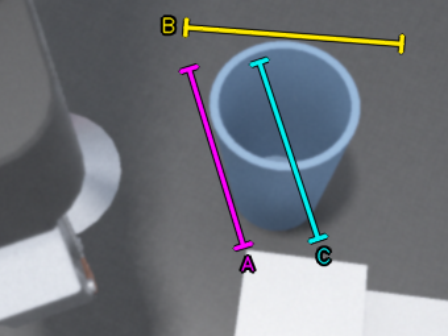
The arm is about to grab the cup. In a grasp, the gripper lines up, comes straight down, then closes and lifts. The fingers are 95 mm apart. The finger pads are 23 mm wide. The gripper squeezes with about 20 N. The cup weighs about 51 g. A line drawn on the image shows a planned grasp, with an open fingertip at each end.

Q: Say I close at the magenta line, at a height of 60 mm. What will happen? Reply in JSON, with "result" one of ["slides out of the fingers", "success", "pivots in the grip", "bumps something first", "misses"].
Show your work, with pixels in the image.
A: Open fingertips: [189, 69] and [243, 246]
Way in: clear.
The fingers overlap it by 30 mm from their tips.
They meet a corner or a slope.
That's too steep for friction to hold.
Answer: {"result": "slides out of the fingers"}
